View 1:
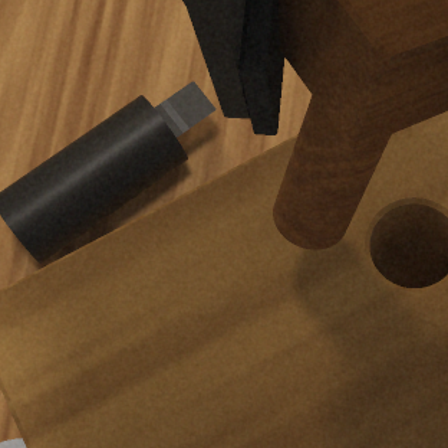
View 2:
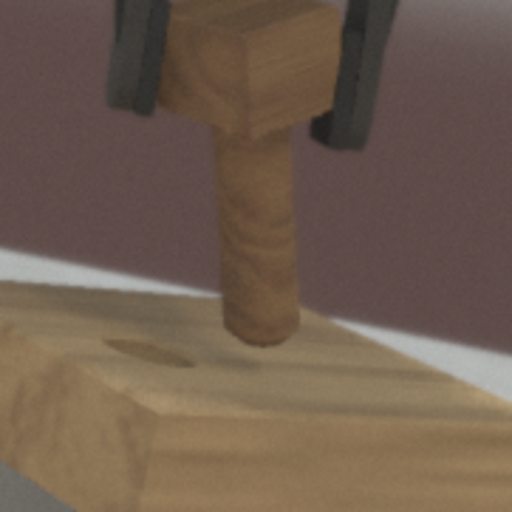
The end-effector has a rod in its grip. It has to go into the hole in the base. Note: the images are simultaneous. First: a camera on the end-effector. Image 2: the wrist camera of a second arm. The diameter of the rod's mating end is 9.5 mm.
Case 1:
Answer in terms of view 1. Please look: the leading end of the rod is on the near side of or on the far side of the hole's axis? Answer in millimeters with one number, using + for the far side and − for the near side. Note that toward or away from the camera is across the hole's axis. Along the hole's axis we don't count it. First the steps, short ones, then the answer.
View 1: tip at (307, 223), hole at (414, 243)
View 2: tip at (262, 336), hole at (149, 350)
Let g be the gap along the axis, d the offset away from view 1's camera, and s the offset to the right in view 1
s ≈ -13.3 mm
In view 1 it looks 2.1 mm out along the axis: 0.35 g + 0.93 d + 0.13 s = 2.1
In view 2 it looks 5.3 mm out along the axis: 0.98 g - 0.2 d - 0.07 s = 5.3
Solving: g = 4.9 mm, d = 2.3 mm
Answer: 2.3

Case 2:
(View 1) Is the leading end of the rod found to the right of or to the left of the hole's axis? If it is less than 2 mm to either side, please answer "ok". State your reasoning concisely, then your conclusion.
Tip at (307, 223), hole at (414, 243)
Gap along the axis ≈ 4.9 mm
Pushed straight in, it lands at (311, 237)
Its miss has a component of 102.2 px left
Scale that way ≈ 7.71 px/mm
Offset = 102.2 / 7.71 = 13.3 mm
Answer: Left

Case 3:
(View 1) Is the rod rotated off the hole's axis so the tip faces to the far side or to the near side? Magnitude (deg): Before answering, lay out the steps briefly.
Tip at (307, 223)
30 mm back along its center line: (370, 70)
If it were straight, that would be at (281, 112)
The difference has a component of 41.8 px to the far side
At about 8.82 px/mm, that's 41.8 / 8.82 = 4.7 mm
Its tail end leans asin(4.7 / 30) = 9° that way, so its tip points to the near side
Answer: 9 degrees to the near side

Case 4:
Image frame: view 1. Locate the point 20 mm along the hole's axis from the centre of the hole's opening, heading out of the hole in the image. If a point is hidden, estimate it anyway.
(416, 181)

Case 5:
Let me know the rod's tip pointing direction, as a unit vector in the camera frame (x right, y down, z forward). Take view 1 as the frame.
[-0.27, 0.52, 0.81]

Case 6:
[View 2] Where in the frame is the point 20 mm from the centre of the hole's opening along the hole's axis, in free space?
(181, 196)

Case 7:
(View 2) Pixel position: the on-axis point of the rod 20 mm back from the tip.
(254, 187)

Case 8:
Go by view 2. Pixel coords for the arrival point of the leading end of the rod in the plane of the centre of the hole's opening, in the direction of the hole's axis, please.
(254, 374)
